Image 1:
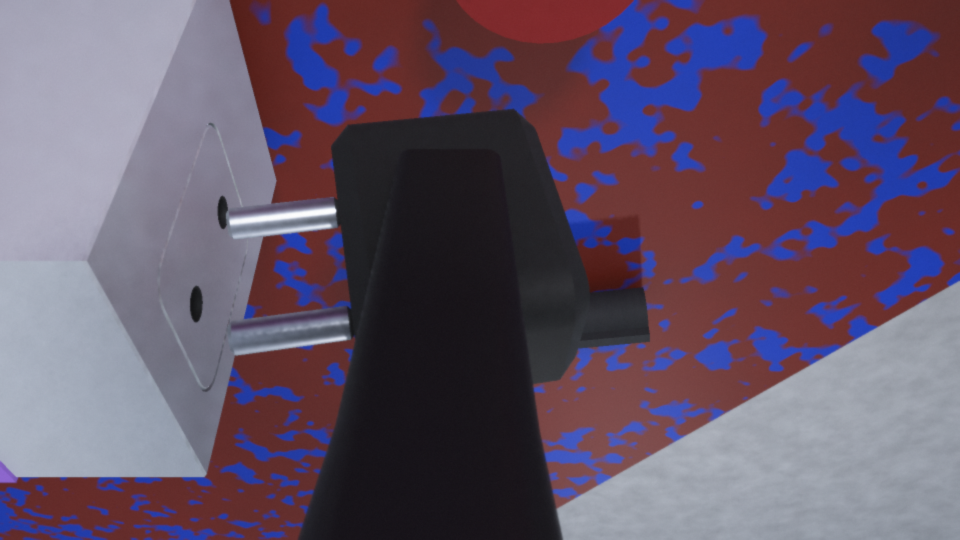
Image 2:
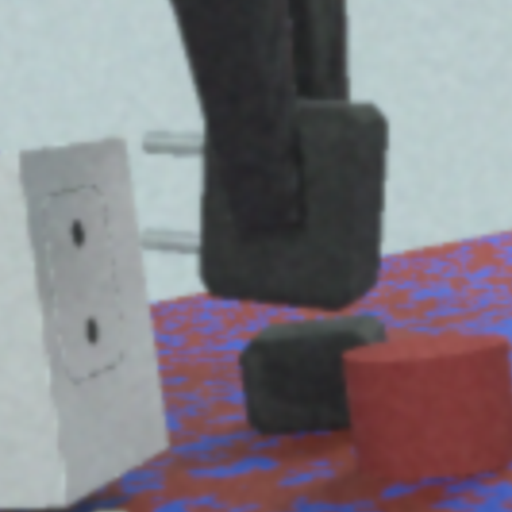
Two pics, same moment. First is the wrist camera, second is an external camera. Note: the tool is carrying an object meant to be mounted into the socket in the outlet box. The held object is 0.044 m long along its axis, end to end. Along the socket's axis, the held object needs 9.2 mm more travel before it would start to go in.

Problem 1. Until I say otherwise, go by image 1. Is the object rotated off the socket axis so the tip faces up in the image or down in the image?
down
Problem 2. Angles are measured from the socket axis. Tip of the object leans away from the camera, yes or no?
No
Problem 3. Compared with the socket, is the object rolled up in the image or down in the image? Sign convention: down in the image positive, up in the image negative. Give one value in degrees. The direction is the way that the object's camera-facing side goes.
+3
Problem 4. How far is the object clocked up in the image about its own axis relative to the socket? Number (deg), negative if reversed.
-3
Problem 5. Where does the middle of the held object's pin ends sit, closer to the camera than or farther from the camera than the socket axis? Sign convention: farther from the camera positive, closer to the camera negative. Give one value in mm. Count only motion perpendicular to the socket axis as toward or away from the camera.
-20
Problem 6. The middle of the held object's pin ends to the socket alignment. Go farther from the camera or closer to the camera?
farther
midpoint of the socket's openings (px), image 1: (210, 256)
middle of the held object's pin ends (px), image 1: (229, 278)
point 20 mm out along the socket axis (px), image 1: (338, 256)
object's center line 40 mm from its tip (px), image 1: (525, 242)
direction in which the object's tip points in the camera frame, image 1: [-0.98, 0.13, -0.16]
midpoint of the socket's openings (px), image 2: (85, 282)
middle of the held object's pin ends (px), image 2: (144, 190)
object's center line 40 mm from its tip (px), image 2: (348, 206)
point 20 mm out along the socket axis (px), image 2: (183, 271)
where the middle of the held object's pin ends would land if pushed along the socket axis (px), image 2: (101, 196)
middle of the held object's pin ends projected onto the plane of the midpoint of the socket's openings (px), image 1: (159, 278)
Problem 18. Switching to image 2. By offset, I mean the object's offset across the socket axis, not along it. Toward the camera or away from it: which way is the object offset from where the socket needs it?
Away
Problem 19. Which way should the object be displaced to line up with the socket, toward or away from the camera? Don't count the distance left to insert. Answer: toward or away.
toward
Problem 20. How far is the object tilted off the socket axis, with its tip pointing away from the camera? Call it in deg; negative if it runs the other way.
+2
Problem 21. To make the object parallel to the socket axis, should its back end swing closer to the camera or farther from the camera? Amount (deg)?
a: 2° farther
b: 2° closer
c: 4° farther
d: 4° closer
a
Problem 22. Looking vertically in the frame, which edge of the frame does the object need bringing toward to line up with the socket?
The bottom edge
